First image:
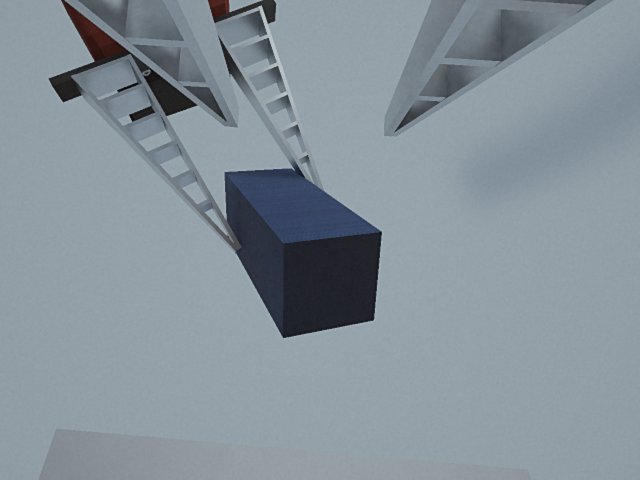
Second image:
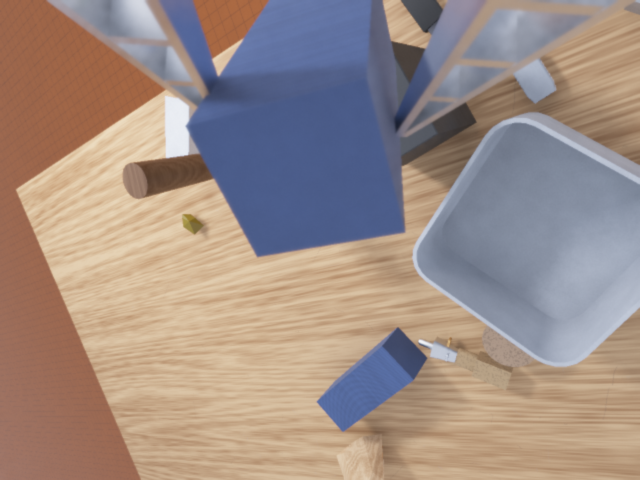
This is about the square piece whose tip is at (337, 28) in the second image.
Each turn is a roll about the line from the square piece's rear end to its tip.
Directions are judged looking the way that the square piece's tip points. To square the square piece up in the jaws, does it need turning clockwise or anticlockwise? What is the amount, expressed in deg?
21.0 degrees clockwise
